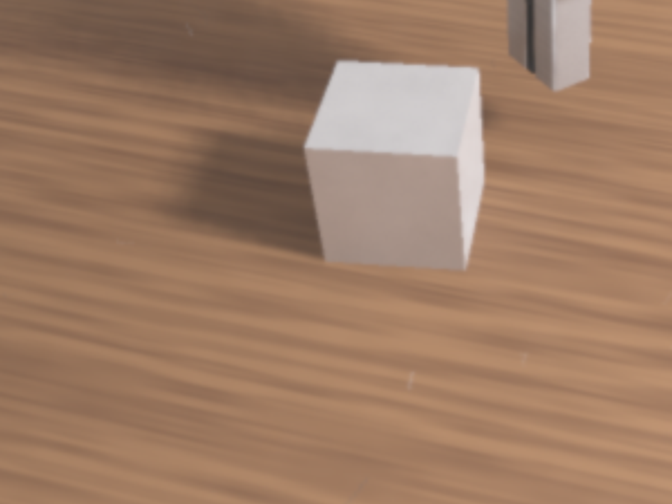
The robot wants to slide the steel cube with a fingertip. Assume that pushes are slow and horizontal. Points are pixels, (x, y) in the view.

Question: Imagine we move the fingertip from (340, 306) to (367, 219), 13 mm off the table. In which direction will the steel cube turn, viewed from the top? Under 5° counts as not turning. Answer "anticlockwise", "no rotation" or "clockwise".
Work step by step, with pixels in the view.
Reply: In the view, it goes mostly up.
The center of mass is at (401, 165). Projected to the push's height, it's at (404, 190).
The push's line passes left of the center of mass.
Pushing up, left of the center of mass, turns it clockwise.
Answer: clockwise
